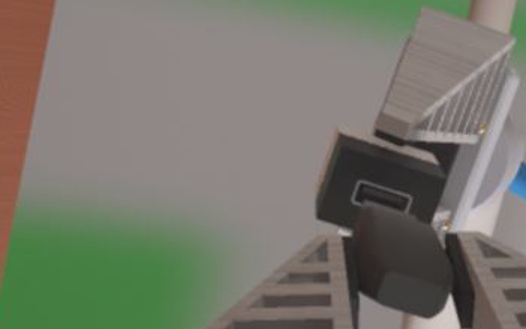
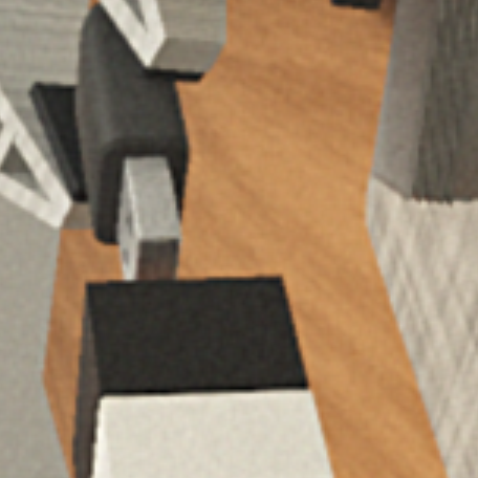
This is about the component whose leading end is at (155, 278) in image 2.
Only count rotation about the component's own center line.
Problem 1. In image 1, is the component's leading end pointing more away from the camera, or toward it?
away

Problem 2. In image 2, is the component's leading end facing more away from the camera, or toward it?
toward

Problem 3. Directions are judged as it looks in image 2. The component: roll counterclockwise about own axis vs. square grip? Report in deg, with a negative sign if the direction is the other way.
19
